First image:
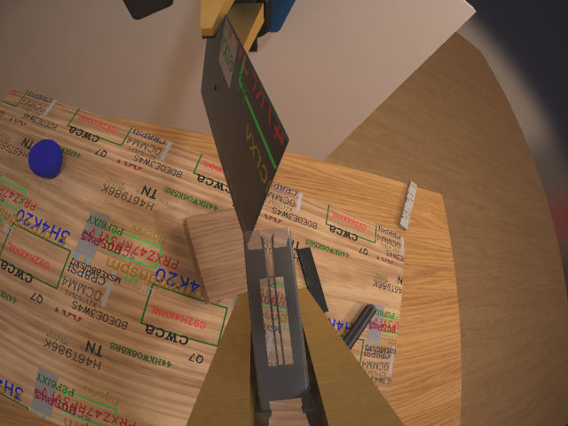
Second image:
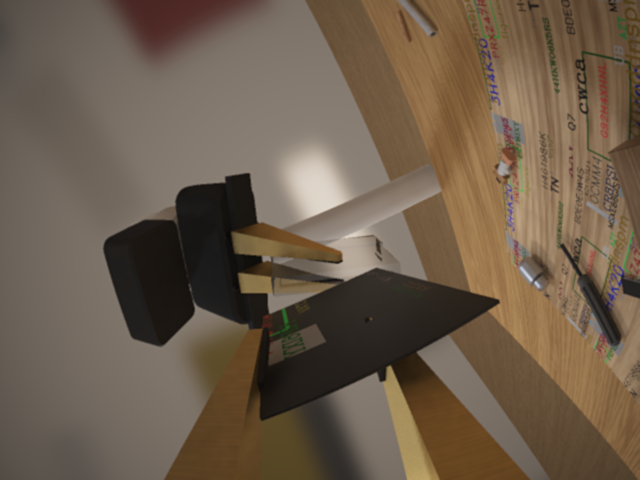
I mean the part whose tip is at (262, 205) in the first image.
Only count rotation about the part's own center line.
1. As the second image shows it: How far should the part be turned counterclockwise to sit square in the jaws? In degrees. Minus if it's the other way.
-17
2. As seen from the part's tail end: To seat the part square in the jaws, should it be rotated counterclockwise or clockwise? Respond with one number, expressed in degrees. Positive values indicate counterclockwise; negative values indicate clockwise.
-17
